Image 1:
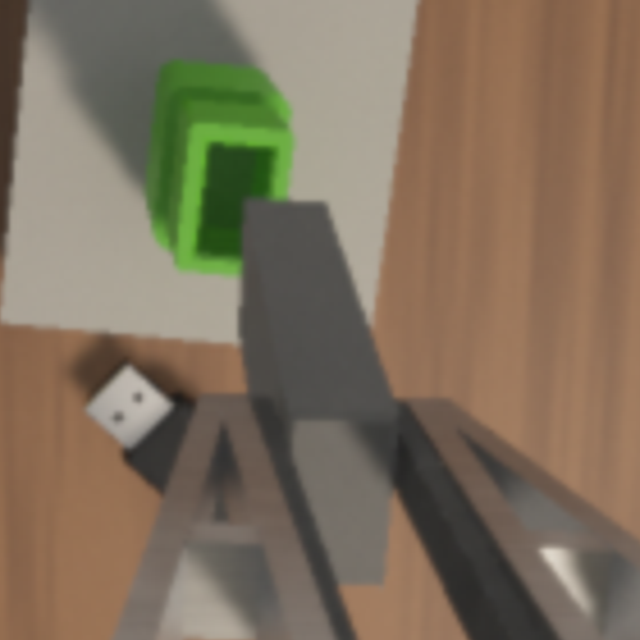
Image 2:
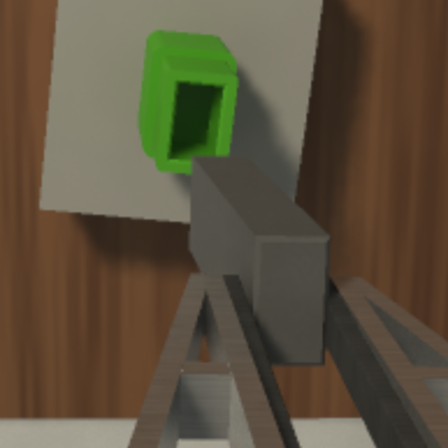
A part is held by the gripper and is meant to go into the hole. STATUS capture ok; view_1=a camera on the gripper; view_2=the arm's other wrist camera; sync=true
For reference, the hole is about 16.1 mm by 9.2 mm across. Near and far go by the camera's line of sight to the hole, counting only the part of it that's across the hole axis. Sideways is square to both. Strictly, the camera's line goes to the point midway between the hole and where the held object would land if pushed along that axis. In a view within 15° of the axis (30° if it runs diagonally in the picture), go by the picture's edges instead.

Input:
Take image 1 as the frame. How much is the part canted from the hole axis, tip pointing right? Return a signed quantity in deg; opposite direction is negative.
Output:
5

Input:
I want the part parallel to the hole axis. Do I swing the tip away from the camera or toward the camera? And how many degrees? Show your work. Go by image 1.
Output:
If it were straight, the part would be seen about 20° from end-on
It's seen about 23° from end-on
Its tail end leans 23 - 20 = 3° away from the camera, so its tip points toward the camera
Answer: away, 3°

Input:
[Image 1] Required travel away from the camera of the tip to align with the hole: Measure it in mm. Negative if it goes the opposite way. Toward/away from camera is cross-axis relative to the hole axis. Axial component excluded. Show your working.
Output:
Image 1: tip at [280, 264], hole at [234, 202]
Image 2: tip at [216, 201], hole at [196, 123]
Let g be the gap along the axis, d the offset away from image 1's camera, and s the offset to the right in image 1
s ≈ 2.0 mm
In image 1 it looks 8.4 mm out along the axis: 0.29 g + 0.96 d - 0.02 s = 8.4
In image 2 it looks 13.2 mm out along the axis: 0.27 g - 0.96 d + 0.04 s = 13.2
Solving: g = 38.5 mm, d = -2.8 mm
Answer: 2.8

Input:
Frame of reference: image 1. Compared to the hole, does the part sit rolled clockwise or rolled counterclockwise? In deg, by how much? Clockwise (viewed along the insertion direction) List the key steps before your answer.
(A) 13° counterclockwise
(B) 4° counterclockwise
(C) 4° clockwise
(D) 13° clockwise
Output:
Across its tip, its midline runs from [246, 262] to [315, 265]
Matched to the hole, that would run from [246, 260] to [315, 267]
So it's rolled about 4° counterclockwise
Answer: B

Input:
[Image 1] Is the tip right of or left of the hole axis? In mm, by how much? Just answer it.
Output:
right, 2.0 mm

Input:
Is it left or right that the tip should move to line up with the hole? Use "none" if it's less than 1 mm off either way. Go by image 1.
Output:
left
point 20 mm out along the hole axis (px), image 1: [253, 245]
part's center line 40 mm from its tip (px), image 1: [323, 444]
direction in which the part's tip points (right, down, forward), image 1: [0.06, -0.27, 0.96]
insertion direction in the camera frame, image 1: [0.01, -0.18, 0.98]
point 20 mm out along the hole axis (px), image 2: [208, 151]
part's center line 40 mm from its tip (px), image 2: [273, 278]
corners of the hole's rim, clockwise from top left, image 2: [178, 83], [224, 87], [214, 164], [169, 159]
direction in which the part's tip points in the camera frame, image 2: [-0.05, -0.10, 0.99]
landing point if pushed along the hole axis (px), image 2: [193, 140]
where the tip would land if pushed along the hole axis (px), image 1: [239, 177]

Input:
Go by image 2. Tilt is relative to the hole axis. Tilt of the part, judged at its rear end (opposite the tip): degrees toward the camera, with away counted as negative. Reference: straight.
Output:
3°

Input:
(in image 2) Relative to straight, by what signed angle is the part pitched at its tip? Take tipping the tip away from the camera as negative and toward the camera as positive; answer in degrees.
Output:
-3°

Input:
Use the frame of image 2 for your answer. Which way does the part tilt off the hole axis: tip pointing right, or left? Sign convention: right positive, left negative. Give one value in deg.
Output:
-5
